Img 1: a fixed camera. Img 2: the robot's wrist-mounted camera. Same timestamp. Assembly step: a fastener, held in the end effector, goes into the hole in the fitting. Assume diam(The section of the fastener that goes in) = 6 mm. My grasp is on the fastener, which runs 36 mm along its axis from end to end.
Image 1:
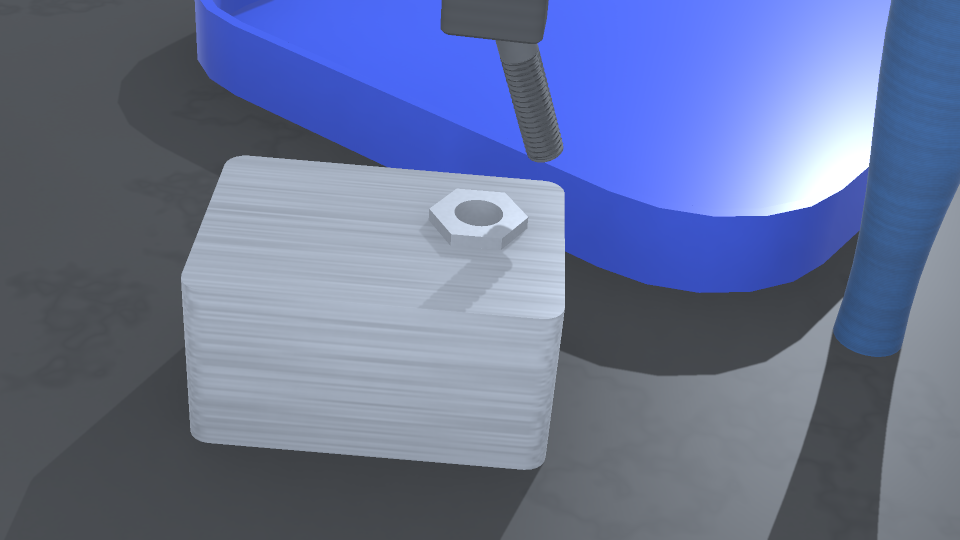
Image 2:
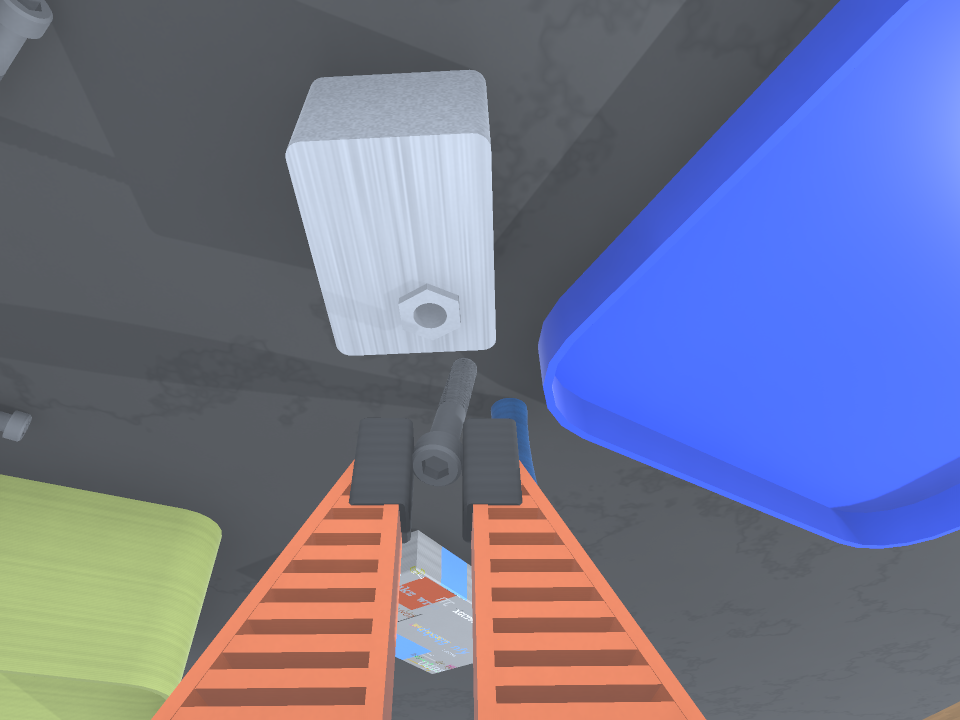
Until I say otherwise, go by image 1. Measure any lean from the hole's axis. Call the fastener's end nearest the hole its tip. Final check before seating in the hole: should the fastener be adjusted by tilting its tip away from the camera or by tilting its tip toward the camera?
It should be adjusted by tilting its tip 8.5° toward the camera.

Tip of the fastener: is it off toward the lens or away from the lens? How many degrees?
Away from the lens, 8.5°

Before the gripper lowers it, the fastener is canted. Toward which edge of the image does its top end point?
Left

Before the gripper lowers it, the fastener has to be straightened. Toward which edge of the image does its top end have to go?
Right

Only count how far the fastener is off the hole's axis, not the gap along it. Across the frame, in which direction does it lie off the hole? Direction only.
right

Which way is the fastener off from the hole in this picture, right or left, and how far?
Right, 9.3 mm

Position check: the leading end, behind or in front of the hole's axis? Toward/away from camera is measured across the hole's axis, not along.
behind
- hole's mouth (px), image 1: [478, 212]
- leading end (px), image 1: [545, 151]
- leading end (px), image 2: [464, 368]
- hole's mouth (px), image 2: [430, 315]
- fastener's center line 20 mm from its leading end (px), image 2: [450, 417]
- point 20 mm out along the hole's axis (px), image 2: [427, 381]
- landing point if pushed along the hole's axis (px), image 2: [464, 344]
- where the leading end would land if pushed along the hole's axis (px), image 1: [540, 193]
